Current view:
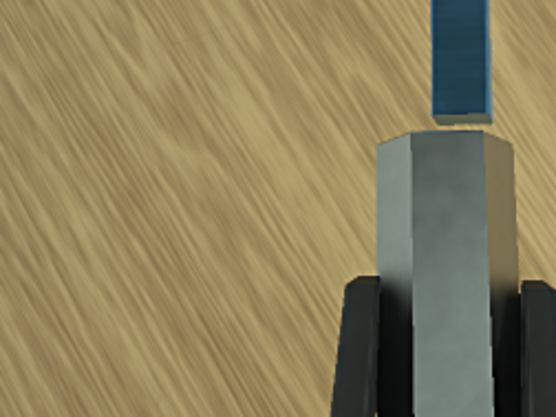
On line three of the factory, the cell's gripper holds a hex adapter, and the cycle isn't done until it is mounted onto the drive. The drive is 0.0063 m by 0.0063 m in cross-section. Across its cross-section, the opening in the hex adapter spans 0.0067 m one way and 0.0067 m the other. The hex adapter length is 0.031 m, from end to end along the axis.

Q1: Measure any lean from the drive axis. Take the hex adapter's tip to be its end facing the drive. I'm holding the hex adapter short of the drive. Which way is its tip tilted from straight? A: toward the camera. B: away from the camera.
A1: B
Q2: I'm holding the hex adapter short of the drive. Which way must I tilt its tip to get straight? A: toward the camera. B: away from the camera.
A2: A
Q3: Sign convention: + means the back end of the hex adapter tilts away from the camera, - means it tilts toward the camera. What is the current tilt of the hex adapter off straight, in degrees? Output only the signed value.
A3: -2.6
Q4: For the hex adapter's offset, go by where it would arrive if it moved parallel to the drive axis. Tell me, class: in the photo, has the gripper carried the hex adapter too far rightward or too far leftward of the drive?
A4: It has carried it too far leftward.
